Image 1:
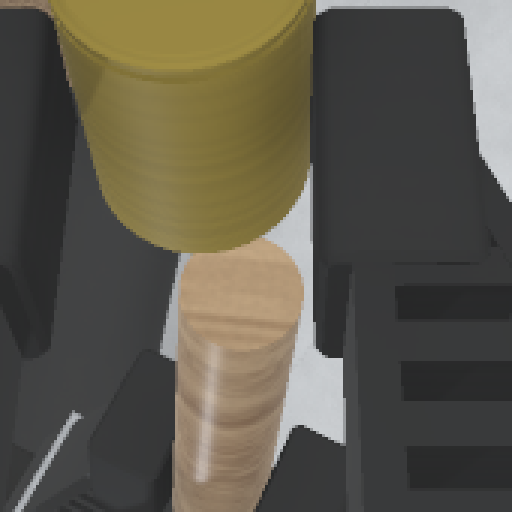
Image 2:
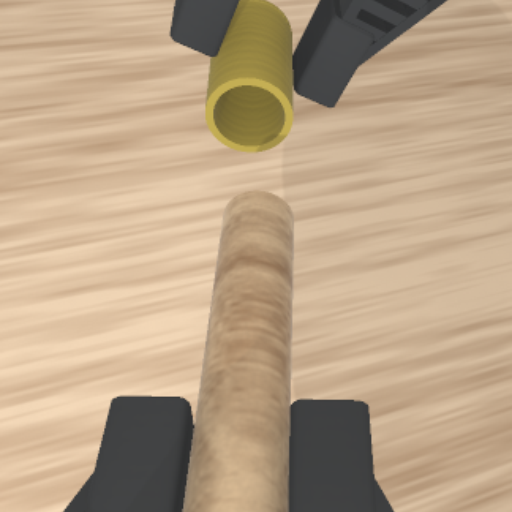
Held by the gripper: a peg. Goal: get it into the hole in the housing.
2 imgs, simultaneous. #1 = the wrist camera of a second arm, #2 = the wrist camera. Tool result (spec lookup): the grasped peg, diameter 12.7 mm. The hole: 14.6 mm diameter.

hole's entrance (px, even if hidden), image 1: (204, 151)
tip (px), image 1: (241, 290)
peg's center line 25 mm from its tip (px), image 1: (230, 393)
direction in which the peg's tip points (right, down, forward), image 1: [0.08, -0.69, -0.72]
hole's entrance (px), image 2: (249, 117)
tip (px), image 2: (258, 220)
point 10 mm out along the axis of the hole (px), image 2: (247, 150)
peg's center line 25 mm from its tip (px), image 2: (250, 322)
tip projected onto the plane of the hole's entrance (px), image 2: (261, 117)
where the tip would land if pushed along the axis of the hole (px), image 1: (231, 163)
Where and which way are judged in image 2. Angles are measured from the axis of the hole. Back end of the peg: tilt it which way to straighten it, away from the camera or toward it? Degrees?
Away from the camera, 8°
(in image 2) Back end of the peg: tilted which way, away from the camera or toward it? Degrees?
Toward the camera, 8°
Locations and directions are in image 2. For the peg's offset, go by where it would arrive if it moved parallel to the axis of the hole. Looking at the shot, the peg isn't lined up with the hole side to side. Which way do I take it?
Left
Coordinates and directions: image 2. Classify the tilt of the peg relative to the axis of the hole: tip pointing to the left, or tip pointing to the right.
right
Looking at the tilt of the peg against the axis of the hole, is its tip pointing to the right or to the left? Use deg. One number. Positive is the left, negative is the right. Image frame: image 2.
-2
